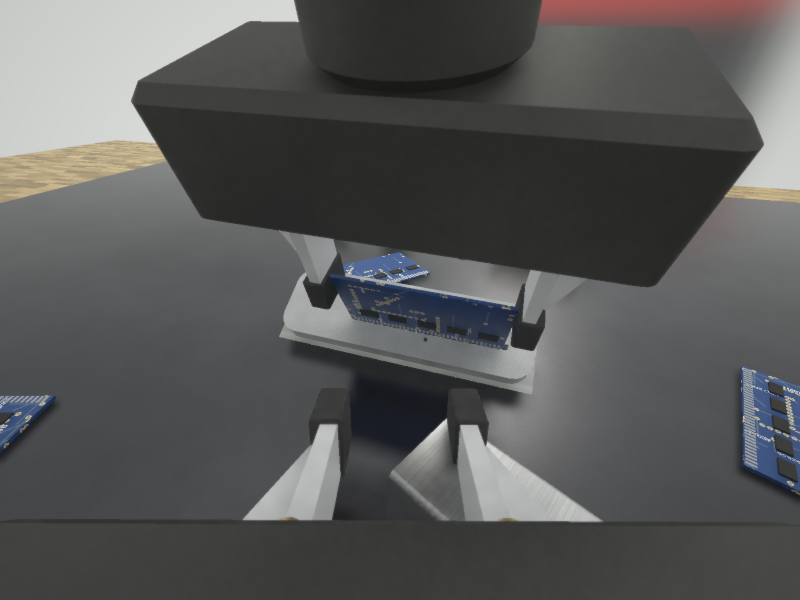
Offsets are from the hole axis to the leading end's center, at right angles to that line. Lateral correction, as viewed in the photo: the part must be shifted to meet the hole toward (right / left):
Right
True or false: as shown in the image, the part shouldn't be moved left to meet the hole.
True
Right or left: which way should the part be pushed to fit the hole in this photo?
It should be pushed to the right.
